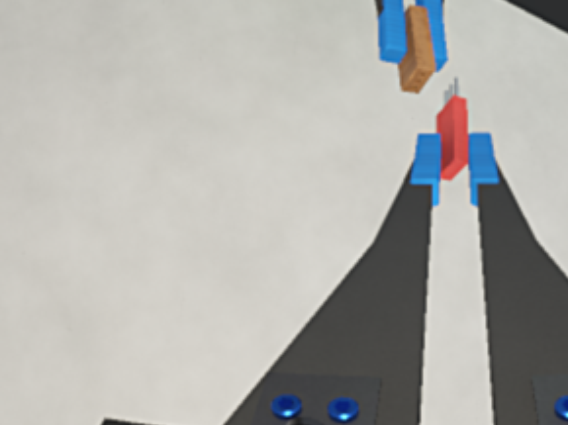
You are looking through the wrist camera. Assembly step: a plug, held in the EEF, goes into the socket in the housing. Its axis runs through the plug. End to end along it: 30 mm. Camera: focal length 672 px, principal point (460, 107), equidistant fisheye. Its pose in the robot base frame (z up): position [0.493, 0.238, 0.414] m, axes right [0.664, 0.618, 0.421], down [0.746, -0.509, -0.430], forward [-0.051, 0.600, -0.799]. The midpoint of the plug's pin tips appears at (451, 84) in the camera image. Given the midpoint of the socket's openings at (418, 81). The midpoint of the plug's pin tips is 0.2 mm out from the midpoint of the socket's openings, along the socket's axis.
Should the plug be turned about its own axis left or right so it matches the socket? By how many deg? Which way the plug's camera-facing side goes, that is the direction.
Unclear from this view: somewhere between 26 degrees left and 4 degrees right. A closer look or another angle would help.
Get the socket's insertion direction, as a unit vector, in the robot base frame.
[-0.75, 0.65, -0.12]
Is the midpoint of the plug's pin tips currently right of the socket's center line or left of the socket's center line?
Right
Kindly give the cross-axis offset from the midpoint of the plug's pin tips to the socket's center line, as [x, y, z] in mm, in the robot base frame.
[-6.7, -7.8, -0.9]
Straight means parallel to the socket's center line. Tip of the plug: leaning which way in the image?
Right
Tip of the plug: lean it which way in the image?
Left
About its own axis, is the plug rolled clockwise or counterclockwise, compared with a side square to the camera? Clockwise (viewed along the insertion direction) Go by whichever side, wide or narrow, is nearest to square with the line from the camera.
Clockwise
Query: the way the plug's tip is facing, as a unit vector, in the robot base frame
[-0.66, 0.75, -0.12]
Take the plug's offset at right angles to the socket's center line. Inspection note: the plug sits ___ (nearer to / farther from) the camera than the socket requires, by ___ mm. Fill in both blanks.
Farther from, 3.9 mm
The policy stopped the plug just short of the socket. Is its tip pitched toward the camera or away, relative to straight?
Its tip is pitched away from the camera.
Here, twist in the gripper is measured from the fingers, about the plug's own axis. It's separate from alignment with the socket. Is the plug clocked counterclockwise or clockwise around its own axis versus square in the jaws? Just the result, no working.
Clockwise
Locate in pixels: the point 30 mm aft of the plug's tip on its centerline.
(452, 171)
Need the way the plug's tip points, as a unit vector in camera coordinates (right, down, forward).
[-0.02, -0.82, 0.57]
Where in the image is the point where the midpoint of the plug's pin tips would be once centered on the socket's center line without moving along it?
(418, 82)
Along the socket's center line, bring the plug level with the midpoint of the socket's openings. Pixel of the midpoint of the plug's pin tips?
(450, 84)
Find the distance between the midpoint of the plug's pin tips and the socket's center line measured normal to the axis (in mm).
10.3 mm
